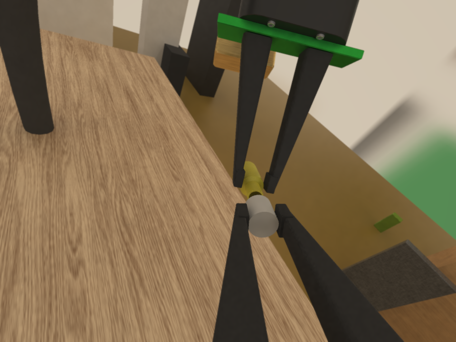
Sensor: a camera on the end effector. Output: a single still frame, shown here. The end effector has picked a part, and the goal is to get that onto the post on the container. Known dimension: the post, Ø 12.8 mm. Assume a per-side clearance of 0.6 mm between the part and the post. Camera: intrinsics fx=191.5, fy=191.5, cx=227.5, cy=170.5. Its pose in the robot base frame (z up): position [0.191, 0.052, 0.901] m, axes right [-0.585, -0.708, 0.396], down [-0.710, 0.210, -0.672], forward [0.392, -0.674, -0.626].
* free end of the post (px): [255, 197]
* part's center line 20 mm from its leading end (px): [262, 223]
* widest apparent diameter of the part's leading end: 26 px
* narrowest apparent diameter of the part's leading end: 23 px
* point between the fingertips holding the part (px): [260, 213]
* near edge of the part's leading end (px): [254, 195]
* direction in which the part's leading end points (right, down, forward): [-0.02, -0.35, 0.94]
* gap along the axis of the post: 14 mm
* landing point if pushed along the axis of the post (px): [254, 196]
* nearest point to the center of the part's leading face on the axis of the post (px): [258, 207]
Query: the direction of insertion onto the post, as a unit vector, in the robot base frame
[0.62, -0.69, -0.36]
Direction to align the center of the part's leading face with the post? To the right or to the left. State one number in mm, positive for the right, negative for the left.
1
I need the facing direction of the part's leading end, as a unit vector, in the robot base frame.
[0.62, -0.69, -0.36]
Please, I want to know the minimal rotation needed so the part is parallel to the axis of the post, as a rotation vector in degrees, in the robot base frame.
[0, 0, 0]
